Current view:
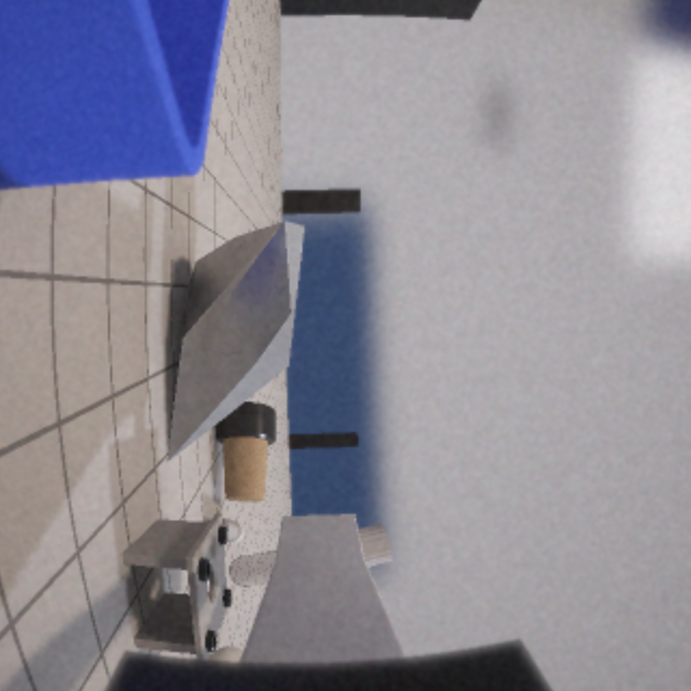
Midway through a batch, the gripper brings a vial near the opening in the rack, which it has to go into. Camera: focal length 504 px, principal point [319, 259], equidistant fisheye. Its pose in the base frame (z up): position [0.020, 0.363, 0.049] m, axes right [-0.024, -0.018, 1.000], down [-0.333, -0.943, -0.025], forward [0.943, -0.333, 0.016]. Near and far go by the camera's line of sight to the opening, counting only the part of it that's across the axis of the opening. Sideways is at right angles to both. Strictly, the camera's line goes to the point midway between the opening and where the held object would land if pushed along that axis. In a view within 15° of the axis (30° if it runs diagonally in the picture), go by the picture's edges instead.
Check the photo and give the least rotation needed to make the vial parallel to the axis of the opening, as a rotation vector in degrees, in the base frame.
[7, -9, 0]
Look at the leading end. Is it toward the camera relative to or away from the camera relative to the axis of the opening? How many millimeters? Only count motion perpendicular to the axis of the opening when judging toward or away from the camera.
Hard to tell from this view: somewhere between 1 mm away and 14 mm away. A closer look or another angle would help.
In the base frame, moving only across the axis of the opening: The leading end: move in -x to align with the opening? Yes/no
yes
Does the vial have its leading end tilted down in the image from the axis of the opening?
yes
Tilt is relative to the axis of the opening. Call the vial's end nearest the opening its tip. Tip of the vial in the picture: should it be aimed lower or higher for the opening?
higher
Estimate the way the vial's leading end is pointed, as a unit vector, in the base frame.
[-0.15, -0.12, -0.98]
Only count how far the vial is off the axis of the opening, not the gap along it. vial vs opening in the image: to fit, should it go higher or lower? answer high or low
low
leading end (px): [229, 574]
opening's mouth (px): [212, 582]
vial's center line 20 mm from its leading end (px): [300, 562]
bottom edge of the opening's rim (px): [212, 601]
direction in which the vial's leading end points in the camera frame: [-0.98, 0.19, -0.12]
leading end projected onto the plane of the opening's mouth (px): [215, 573]
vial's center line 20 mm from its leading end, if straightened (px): [301, 575]
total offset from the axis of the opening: 4 mm
